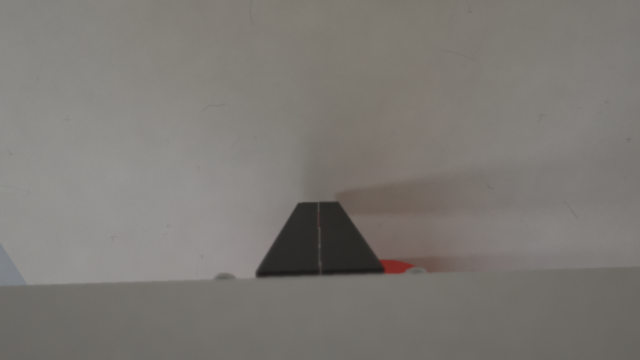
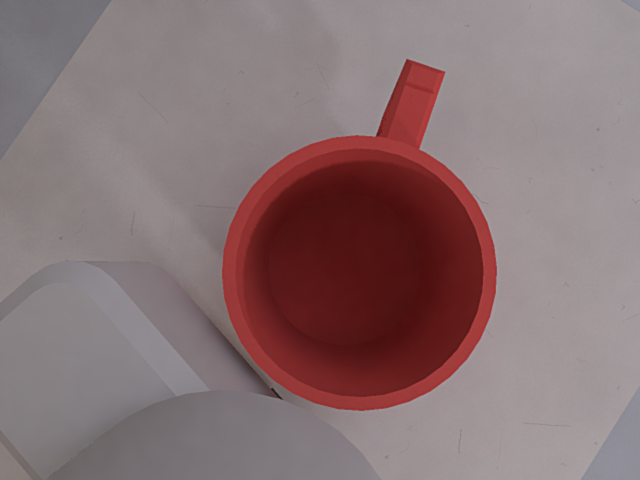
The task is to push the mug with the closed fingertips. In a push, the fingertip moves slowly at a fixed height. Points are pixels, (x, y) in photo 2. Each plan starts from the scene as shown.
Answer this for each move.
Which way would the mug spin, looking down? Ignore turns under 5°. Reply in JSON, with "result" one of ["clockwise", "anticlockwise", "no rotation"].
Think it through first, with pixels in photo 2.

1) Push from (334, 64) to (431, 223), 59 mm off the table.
Center of mass: (354, 252)
Looking along the push, its line passes 25 mm left of the center of mass.
Pushing on the left turns it clockwise.
Answer: {"result": "clockwise"}

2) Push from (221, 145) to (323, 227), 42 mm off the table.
Center of mass: (354, 252)
The line of the push goes through the center of mass.
That leaves almost no lever to turn it.
Answer: {"result": "no rotation"}

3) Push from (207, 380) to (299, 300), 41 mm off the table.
Center of mass: (354, 252)
The line of the push goes through the center of mass.
That leaves almost no lever to turn it.
Answer: {"result": "no rotation"}
